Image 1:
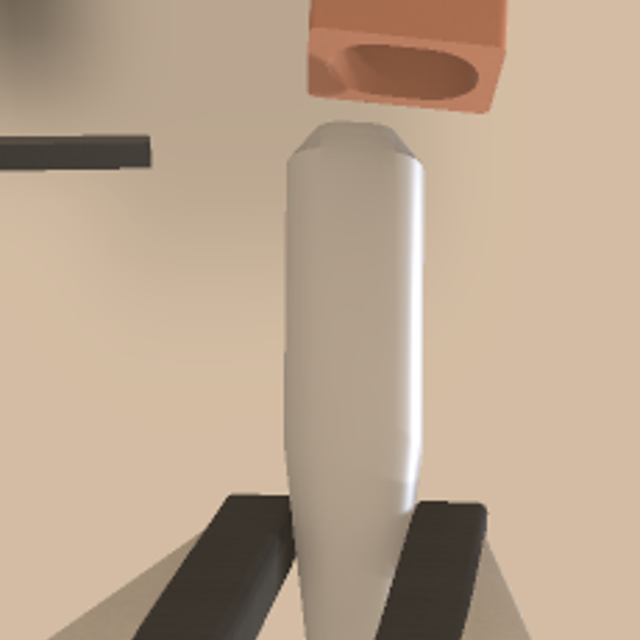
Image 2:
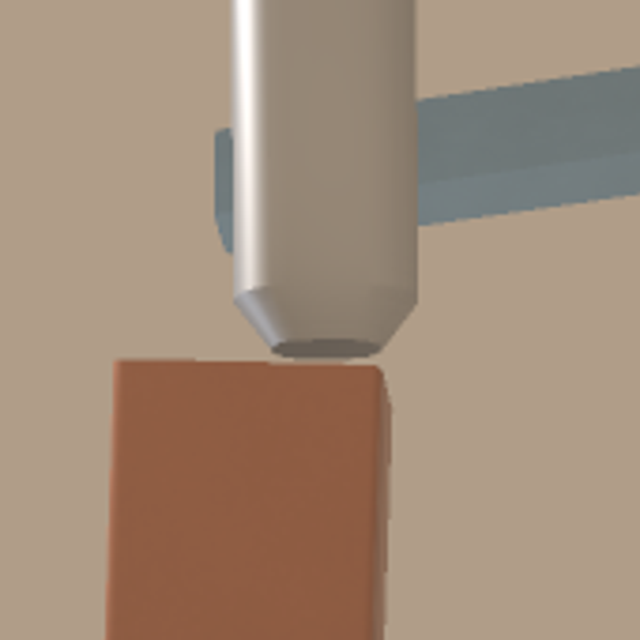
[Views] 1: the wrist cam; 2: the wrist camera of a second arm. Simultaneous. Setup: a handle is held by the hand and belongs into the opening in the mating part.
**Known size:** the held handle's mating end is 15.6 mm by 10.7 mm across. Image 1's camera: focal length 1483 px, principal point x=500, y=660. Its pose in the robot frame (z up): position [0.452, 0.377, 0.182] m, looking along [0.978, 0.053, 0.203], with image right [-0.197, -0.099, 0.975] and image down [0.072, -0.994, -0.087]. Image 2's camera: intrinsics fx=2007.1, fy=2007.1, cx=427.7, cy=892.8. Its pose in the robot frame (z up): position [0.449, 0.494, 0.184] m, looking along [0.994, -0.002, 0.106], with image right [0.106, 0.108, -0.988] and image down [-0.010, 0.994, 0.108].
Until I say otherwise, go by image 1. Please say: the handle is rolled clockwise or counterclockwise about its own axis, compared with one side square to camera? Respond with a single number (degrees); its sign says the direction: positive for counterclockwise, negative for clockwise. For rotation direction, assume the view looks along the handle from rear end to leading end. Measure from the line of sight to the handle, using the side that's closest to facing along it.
-2

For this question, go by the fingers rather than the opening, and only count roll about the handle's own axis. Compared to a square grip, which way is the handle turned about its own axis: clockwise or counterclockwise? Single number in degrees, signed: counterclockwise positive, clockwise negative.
-10

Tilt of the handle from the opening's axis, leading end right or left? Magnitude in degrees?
Left, 3 deg

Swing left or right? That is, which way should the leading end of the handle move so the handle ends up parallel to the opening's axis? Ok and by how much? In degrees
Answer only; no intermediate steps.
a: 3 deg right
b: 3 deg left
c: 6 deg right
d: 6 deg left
a

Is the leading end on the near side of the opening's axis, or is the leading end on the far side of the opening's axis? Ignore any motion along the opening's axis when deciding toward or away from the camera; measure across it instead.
Far side

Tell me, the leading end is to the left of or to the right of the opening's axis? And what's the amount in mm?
Left, 5 mm

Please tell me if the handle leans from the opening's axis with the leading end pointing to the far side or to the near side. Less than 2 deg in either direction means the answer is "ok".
ok
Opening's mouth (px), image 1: x=403, y=73
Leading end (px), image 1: x=355, y=134
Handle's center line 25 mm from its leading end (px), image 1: x=354, y=349
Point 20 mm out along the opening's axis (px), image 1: x=394, y=249
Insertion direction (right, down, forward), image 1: [0.04, -1.00, 0.08]
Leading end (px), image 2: x=326, y=349
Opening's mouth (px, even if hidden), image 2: x=258, y=386
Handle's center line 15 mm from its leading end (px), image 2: x=324, y=170
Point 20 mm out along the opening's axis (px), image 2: x=267, y=139
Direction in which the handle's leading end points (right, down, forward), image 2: [0.01, 1.00, 0.01]
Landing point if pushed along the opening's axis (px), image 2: x=324, y=405
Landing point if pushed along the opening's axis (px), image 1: x=357, y=94

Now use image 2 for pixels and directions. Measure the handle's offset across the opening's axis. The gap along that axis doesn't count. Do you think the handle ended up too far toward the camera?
No
